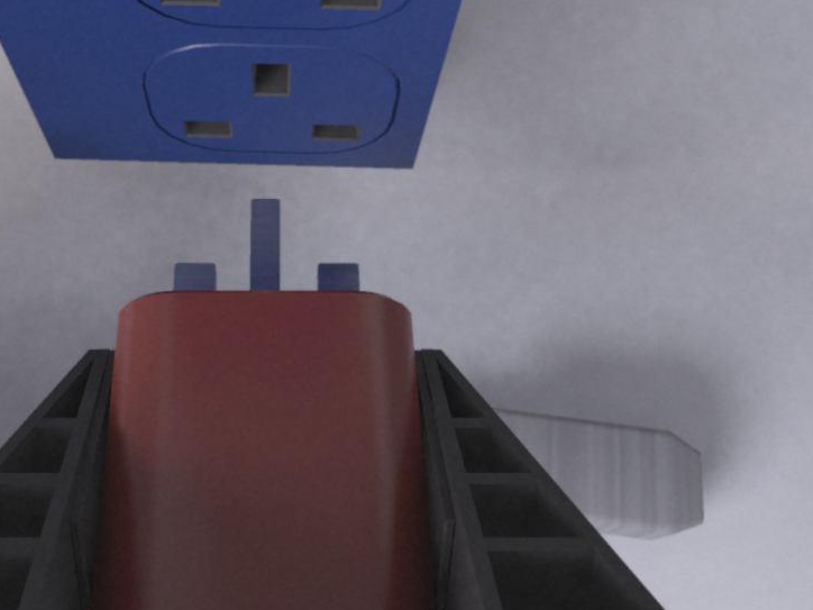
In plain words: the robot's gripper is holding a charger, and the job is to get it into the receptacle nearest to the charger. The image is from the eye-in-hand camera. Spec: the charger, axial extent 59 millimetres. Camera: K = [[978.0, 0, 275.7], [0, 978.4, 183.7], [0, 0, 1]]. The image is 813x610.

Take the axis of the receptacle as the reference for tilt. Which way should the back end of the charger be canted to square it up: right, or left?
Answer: It should be canted left.
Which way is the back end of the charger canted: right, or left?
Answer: It's canted right.
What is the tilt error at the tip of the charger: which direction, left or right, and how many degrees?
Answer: Left, 2°
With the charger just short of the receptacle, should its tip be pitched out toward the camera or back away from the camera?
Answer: Out toward the camera
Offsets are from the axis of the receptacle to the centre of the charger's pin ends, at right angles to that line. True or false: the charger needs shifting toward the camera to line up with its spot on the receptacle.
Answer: False
